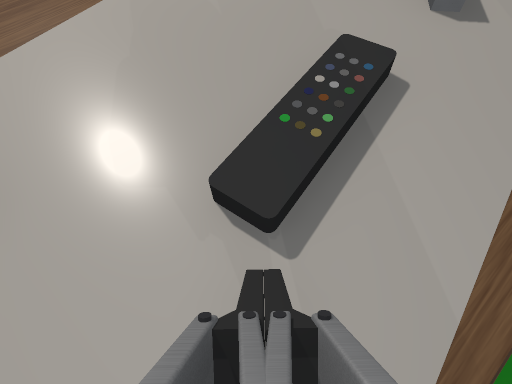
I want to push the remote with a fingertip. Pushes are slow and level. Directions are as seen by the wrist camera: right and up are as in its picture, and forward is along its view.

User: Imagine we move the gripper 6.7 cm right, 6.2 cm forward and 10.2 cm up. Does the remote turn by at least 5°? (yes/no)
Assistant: no
